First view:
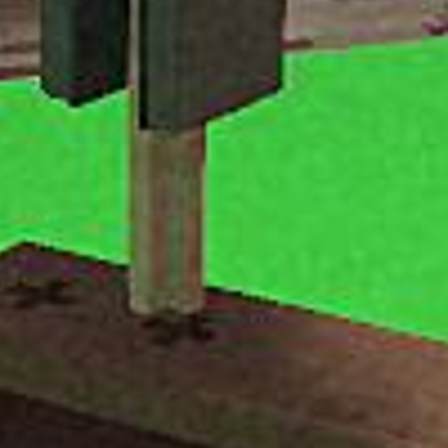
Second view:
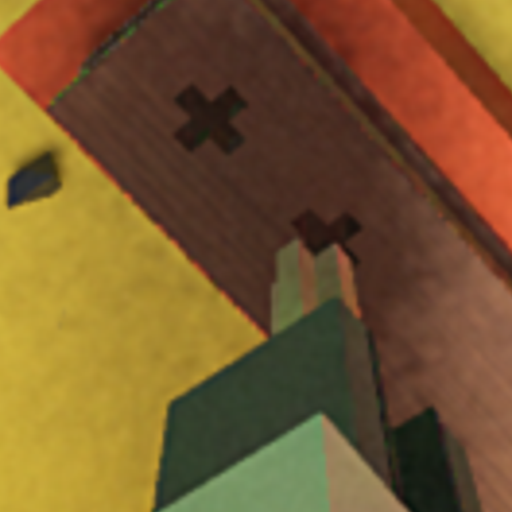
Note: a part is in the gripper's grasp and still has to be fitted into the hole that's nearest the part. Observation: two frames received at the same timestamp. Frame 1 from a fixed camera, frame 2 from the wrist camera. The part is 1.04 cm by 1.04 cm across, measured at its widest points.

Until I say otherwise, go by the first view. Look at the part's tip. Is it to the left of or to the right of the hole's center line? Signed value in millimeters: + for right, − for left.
-1.6
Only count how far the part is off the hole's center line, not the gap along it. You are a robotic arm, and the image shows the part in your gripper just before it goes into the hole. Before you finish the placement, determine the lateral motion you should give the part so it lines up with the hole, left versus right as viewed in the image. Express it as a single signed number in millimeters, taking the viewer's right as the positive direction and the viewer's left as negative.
+1.6 mm
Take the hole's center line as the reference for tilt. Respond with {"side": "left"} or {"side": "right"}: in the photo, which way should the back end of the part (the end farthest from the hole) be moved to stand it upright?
{"side": "left"}
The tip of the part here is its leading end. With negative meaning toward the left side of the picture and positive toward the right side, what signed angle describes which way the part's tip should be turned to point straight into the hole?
+2.5°
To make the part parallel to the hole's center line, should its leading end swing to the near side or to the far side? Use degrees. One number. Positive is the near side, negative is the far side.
1.8
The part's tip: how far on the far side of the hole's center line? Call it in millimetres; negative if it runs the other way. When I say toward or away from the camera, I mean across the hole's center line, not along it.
-2.1
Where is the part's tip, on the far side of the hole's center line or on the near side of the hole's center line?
Near side
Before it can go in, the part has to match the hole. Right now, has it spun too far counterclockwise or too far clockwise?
clockwise
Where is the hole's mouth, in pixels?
[179, 329]
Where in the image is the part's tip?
[165, 300]
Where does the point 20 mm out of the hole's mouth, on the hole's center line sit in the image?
[173, 191]
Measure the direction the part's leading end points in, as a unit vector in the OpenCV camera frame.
[-0.05, 0.95, 0.32]
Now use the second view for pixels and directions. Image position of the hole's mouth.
[325, 242]
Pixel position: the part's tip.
[310, 272]
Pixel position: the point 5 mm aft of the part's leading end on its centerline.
[312, 292]
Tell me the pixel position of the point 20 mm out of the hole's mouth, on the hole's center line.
[329, 319]
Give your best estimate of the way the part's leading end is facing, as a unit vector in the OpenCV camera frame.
[0.00, -0.31, 0.95]
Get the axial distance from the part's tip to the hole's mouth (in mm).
5.3 mm
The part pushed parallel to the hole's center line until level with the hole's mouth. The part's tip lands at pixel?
[310, 253]
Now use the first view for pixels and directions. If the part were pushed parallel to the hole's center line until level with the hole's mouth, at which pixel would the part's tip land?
[167, 336]
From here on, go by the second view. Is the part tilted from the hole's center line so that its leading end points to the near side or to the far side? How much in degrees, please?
Near side, 2.3°
